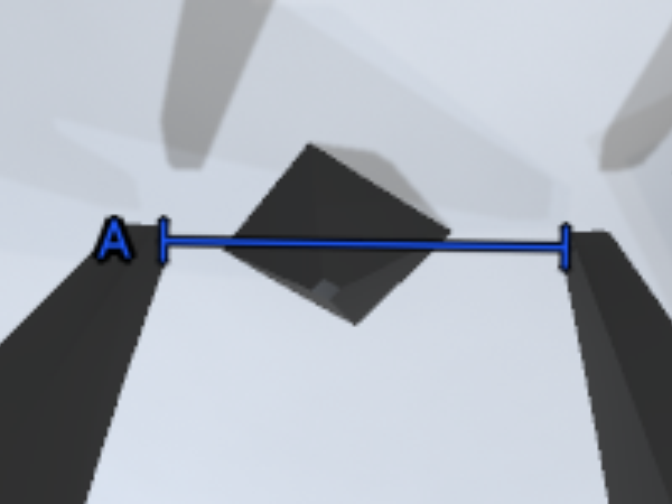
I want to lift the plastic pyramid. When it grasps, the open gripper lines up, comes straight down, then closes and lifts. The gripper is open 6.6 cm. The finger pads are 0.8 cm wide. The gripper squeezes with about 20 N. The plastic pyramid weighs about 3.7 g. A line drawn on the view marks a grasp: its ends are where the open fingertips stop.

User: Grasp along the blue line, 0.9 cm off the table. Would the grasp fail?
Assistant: Yes
